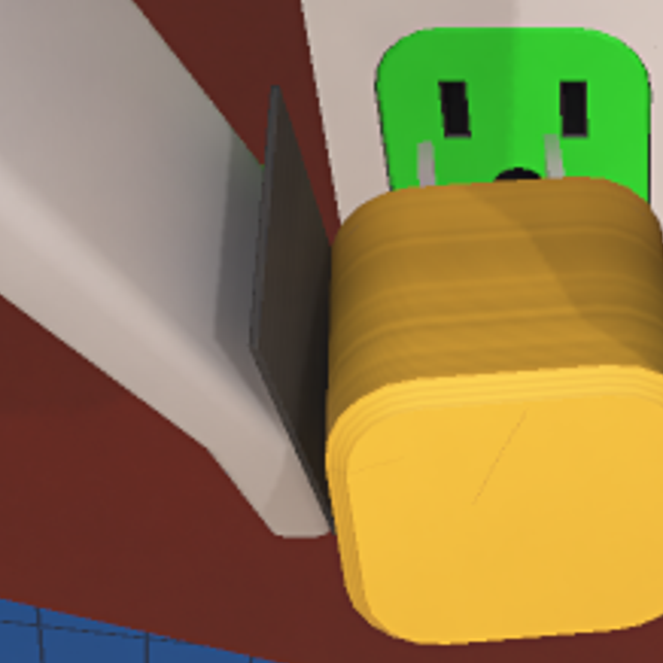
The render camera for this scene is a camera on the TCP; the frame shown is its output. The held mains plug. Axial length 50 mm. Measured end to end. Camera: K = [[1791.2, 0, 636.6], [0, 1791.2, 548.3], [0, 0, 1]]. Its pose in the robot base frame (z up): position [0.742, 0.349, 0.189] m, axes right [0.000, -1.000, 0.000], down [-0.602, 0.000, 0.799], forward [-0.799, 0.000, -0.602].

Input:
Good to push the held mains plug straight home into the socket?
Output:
Not yet. Tilt the held mains plug's rear end 5 degrees to the left and 11 degrees further from the camera, pivoting on its tip. Shift the held mains plug 2.1 mm to the right and 1.8 mm further from the camera. Then slide it straight in.
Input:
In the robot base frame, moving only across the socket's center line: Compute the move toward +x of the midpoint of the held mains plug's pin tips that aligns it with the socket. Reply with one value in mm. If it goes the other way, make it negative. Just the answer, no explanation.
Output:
-2.0
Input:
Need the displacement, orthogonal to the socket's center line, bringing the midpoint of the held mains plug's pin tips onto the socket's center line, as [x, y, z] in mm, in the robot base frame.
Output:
[-2.0, -1.9, 0.0]
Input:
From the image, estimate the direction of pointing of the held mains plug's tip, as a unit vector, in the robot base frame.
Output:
[-0.18, 0.11, -0.98]
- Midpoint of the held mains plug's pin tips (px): (492, 206)
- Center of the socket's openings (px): (517, 147)
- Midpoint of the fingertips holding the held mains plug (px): (519, 425)
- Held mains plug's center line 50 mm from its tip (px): (523, 524)
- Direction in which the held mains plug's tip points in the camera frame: [-0.11, -0.67, 0.73]
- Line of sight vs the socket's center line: 41 degrees
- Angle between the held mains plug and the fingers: 63 degrees
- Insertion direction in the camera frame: [0.00, -0.80, 0.60]
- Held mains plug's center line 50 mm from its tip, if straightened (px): (465, 597)
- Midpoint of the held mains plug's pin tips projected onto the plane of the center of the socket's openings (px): (498, 133)
